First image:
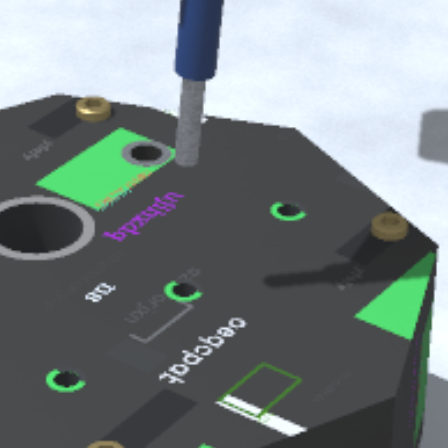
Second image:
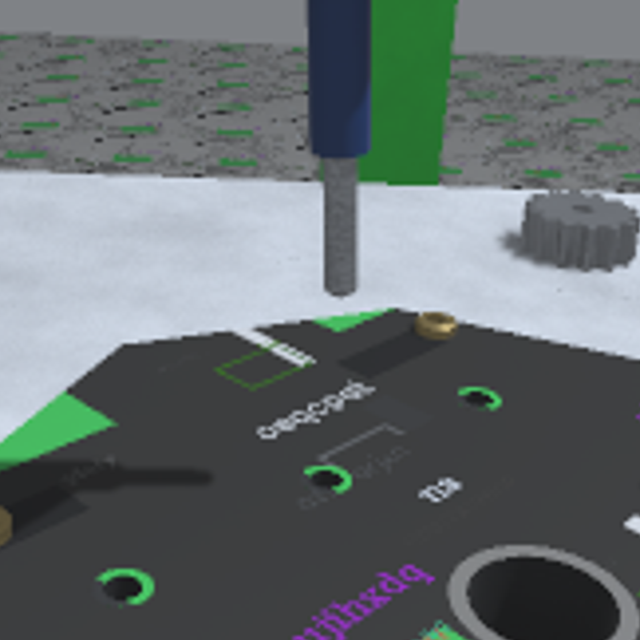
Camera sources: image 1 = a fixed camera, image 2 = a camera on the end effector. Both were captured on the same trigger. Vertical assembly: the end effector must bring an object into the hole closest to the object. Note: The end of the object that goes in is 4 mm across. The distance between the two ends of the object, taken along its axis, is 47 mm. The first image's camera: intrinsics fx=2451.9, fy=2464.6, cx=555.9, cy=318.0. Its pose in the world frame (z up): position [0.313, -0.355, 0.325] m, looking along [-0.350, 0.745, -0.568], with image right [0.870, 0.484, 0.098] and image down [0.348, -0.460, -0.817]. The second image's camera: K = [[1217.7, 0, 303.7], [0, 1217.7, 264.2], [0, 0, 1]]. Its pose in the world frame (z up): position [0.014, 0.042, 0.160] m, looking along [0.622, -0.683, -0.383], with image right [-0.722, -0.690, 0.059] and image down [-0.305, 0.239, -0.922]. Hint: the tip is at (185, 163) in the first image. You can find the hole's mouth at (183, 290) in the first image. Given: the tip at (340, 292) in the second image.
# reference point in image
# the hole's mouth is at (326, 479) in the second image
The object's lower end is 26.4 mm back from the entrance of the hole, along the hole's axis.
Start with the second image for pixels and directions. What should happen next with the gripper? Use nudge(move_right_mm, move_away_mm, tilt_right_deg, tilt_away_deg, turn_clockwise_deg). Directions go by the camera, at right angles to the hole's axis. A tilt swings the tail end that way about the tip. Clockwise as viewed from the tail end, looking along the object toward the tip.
nudge(0.0, 0.1, 4, 1, 0)
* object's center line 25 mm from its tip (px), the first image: (198, 33)
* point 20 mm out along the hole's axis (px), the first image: (185, 195)
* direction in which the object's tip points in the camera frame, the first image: [-0.17, 0.82, 0.54]
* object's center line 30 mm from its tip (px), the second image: (339, 45)
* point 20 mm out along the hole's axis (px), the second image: (336, 340)
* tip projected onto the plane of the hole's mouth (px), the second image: (326, 480)
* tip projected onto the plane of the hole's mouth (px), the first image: (183, 290)
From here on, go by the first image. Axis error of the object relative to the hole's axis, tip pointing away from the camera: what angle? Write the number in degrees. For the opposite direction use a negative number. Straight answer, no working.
-1
